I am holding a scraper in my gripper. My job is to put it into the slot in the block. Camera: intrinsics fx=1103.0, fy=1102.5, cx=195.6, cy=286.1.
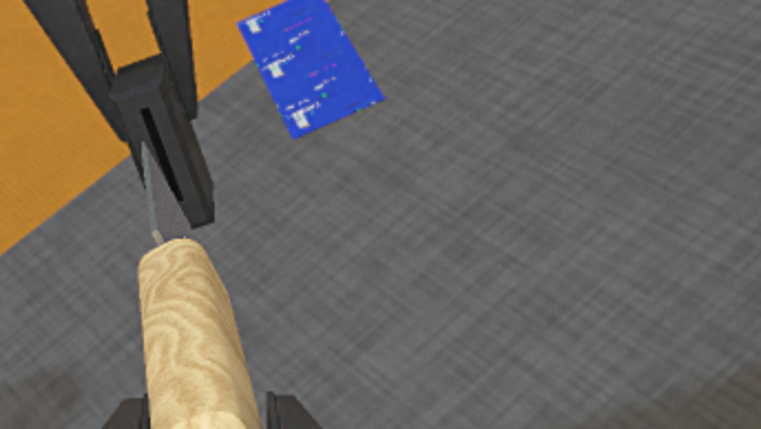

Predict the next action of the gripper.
Tilt the scraper's tail end 5° left, pivoting on its leading end. Roll it 7° clockwise, as seen from its tail end. Move the scraper 1.7 mm left and 3.2 mm closer to the camera. Then guide it straight in.
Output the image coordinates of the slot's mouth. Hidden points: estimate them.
(162, 156)
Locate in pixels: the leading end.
(166, 184)
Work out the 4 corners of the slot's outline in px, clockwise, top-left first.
(139, 110), (148, 106), (184, 200), (175, 203)
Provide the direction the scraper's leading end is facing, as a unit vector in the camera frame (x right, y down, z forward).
[-0.08, -0.42, 0.91]
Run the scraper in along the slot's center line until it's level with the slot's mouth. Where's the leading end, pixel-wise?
(167, 168)
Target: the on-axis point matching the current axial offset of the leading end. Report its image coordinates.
(160, 171)
